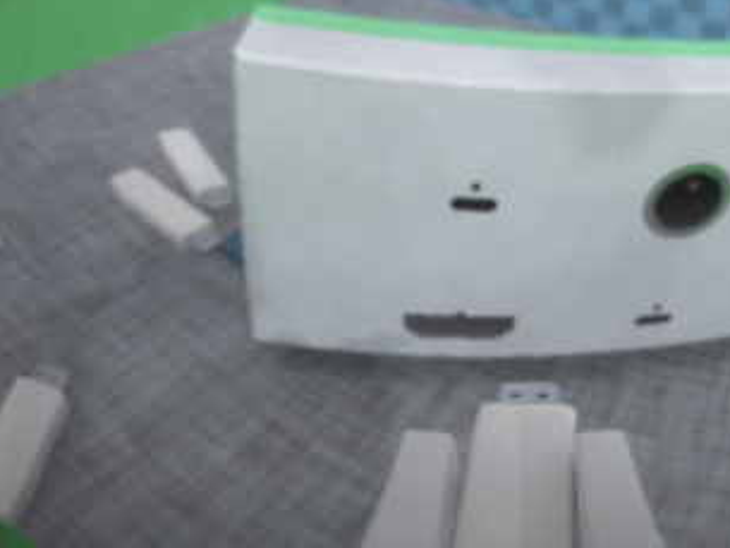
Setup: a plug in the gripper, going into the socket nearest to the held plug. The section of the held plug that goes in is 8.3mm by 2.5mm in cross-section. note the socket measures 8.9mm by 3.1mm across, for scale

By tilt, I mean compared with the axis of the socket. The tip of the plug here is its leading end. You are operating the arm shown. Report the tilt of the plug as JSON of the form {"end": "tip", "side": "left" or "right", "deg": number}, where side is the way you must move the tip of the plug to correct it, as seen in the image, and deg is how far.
{"end": "tip", "side": "left", "deg": 11}
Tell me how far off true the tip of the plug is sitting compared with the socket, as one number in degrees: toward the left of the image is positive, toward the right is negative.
-11°
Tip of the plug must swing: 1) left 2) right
1
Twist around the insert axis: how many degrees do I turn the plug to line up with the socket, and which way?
8°, clockwise
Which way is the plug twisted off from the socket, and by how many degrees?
Counterclockwise, 8°
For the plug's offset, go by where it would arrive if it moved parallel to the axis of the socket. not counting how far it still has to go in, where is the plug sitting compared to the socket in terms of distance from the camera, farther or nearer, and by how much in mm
farther, 1.4 mm
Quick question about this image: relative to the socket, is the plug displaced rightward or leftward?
It's displaced rightward.
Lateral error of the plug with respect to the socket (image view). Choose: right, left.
Right
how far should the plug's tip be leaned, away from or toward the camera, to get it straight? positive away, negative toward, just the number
-16°
